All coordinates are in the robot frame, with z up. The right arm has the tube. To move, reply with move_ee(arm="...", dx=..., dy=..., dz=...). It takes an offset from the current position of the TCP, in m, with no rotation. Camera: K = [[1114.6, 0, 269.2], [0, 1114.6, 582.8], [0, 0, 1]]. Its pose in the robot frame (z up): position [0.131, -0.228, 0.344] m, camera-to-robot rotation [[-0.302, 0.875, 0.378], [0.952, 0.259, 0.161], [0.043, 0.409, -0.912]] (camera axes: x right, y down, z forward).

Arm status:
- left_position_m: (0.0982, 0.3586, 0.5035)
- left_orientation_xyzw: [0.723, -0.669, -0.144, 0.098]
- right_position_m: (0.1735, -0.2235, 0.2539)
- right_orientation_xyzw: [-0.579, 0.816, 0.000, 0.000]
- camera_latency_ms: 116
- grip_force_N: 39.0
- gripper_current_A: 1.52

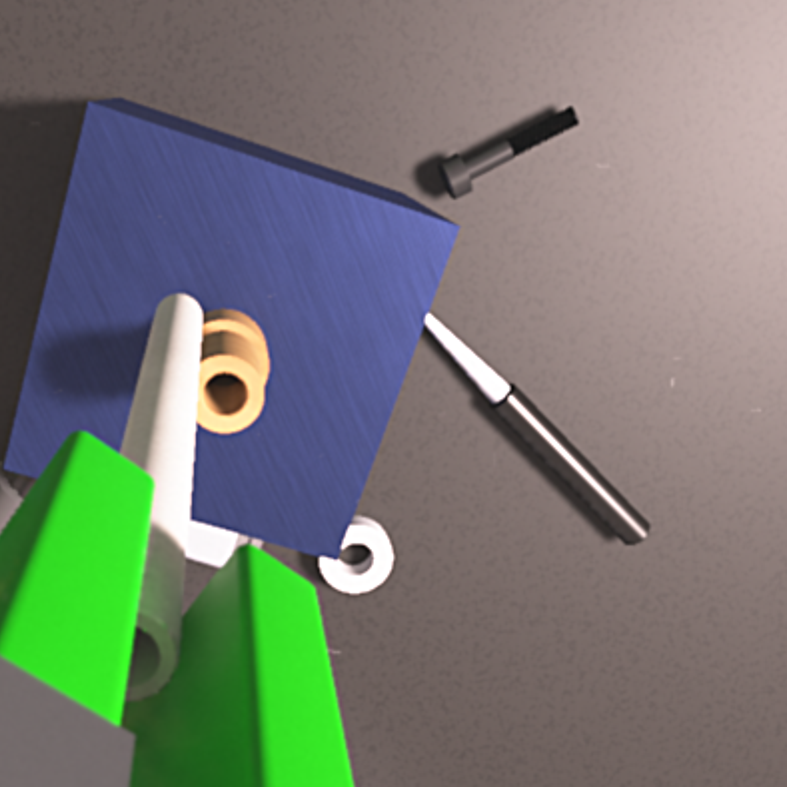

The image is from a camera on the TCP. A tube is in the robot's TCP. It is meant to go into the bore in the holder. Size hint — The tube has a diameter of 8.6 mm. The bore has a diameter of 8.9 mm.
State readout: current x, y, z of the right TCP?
(0.1735, -0.2235, 0.2539)

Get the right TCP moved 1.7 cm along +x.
move_ee(arm="right", dx=0.0170, dy=0.0000, dz=0.0000)

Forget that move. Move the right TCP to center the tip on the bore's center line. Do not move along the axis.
move_ee(arm="right", dx=0.0136, dy=0.0131, dz=0.0000)
